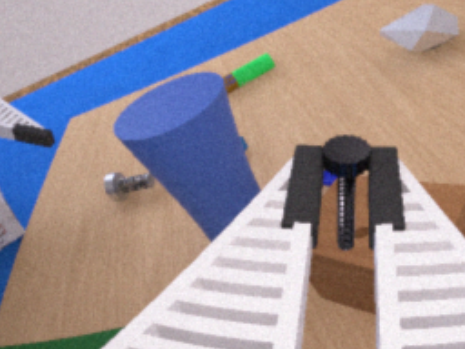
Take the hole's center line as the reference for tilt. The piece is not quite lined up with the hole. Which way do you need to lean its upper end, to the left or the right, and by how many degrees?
To the left, 18°
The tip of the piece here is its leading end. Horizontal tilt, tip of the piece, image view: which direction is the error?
Left
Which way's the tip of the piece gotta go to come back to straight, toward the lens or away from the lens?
Toward
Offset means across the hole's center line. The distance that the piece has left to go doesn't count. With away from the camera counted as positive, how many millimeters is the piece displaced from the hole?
-17 mm
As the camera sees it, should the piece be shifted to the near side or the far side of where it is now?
the far side
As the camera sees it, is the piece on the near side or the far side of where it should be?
the near side
